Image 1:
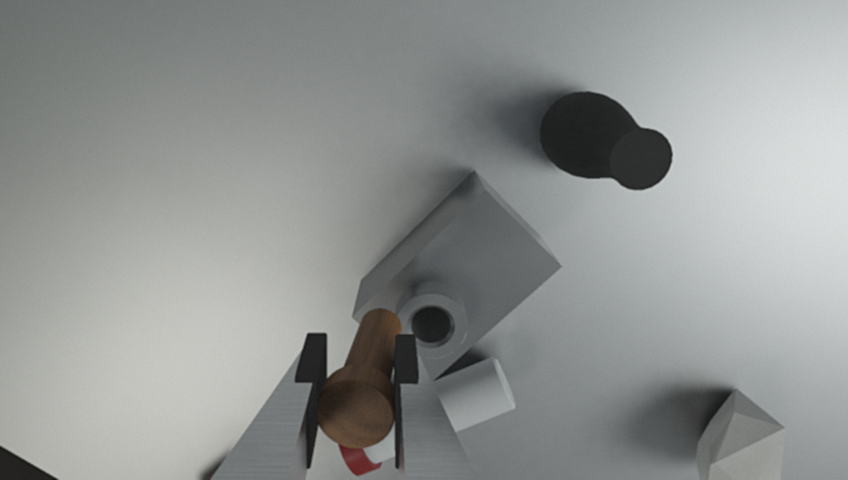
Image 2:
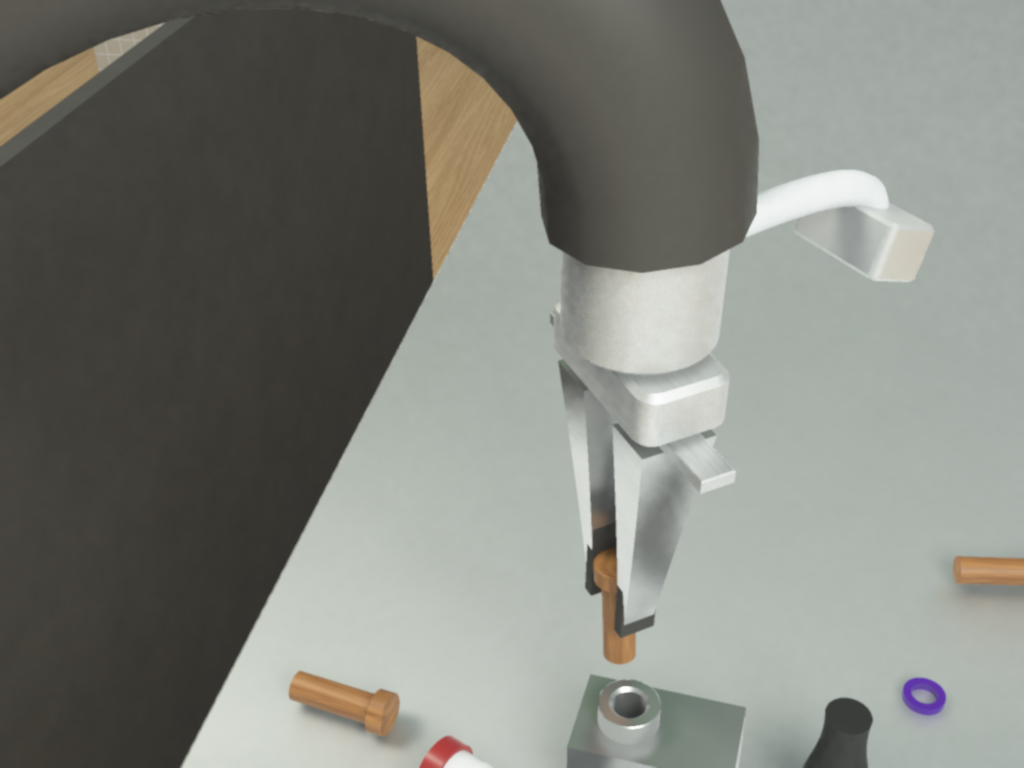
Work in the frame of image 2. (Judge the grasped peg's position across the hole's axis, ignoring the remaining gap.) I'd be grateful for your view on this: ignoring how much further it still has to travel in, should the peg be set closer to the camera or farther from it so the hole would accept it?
closer
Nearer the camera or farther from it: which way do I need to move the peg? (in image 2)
Nearer the camera.
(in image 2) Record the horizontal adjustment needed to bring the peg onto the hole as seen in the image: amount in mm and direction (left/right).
5 mm right
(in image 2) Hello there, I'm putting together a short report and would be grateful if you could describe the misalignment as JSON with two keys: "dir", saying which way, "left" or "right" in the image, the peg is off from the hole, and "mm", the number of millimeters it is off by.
{"dir": "left", "mm": 5}
